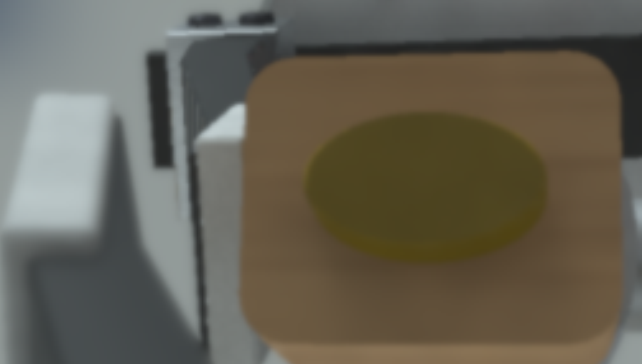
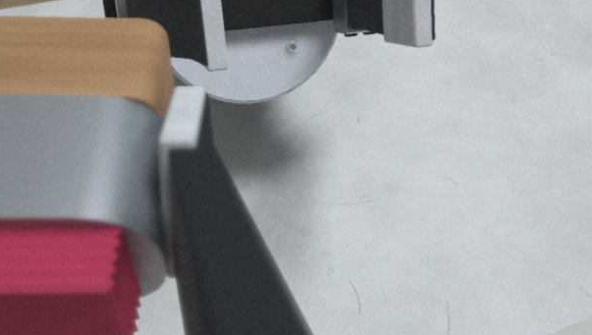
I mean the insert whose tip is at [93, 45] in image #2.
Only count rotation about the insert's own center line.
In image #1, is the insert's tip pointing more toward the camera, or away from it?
toward
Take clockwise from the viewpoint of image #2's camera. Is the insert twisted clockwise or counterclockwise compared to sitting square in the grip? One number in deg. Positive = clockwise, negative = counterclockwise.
0
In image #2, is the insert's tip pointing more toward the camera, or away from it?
away
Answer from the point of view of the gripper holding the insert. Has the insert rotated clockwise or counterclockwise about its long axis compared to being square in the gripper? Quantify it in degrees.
0°
